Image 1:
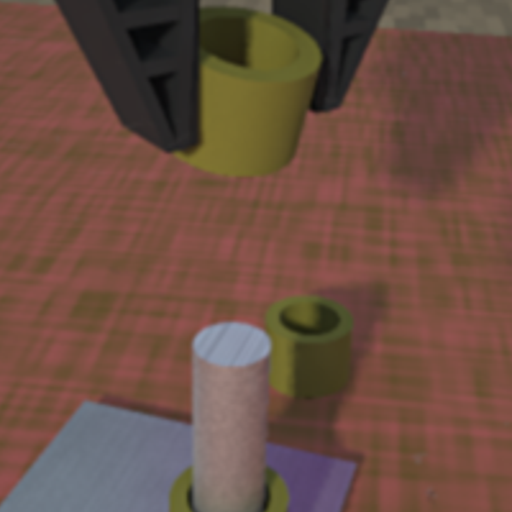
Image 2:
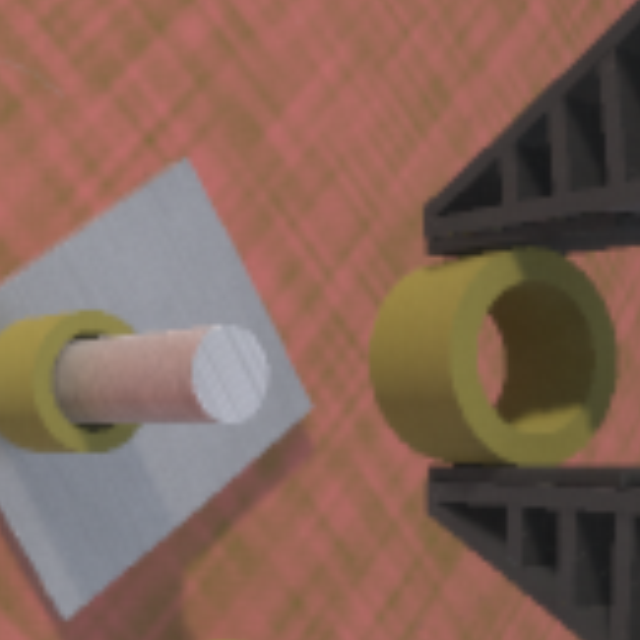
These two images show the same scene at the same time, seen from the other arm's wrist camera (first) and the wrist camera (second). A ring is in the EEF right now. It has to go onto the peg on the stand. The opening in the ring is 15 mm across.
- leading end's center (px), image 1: (227,135)
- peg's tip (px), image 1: (232,343)
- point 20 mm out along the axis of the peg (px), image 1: (234,235)
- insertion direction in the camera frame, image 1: [-0.05, 0.91, 0.41]
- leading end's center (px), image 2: (450,362)
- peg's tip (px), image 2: (230,374)
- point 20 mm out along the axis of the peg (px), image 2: (337,368)
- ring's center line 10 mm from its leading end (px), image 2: (502,359)
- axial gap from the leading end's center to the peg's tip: 36 mm
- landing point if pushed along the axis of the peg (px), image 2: (243,373)
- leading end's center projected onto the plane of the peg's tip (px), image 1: (223,338)
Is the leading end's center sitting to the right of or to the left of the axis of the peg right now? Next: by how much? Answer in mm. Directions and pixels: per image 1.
1 mm left
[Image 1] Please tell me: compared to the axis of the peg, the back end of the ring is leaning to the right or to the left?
right
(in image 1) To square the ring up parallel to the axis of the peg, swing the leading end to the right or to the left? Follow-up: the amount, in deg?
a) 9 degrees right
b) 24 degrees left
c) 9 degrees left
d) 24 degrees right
a
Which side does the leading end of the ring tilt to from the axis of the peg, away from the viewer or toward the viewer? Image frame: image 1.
away
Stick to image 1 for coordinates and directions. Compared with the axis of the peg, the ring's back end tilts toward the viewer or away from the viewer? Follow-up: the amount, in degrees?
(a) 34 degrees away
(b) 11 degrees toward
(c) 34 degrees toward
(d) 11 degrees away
b
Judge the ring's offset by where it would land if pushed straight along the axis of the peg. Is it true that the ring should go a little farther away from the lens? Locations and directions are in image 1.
No
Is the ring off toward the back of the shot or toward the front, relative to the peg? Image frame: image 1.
Toward the back
